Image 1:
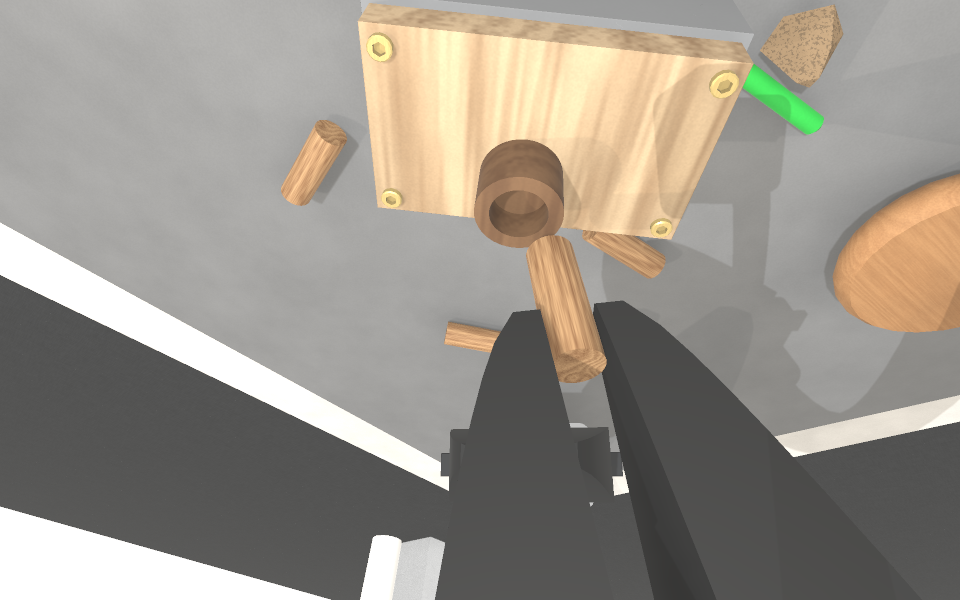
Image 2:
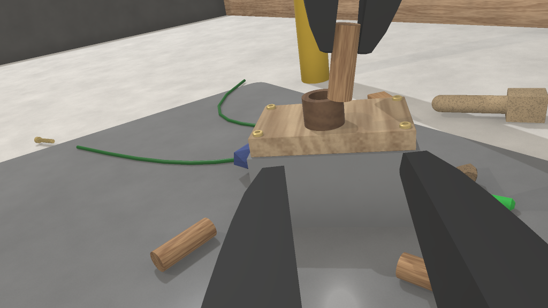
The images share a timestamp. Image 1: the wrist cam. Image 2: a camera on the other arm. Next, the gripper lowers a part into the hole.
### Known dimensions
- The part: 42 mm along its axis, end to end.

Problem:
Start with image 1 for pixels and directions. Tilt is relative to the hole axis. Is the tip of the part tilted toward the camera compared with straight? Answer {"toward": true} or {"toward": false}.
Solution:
{"toward": false}
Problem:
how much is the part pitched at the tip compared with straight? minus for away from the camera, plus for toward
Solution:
-1.7°
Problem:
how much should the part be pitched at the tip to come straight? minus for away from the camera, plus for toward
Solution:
+1.7°
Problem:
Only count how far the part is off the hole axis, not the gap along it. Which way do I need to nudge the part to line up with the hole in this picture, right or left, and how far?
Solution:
Left, 9.5 mm
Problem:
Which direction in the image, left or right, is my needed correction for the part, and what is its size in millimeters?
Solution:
Left, 9.5 mm
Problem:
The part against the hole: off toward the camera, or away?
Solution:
away
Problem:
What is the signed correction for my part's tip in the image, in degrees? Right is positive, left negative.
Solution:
9.4°
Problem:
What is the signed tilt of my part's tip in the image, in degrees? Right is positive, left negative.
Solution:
-9.4°
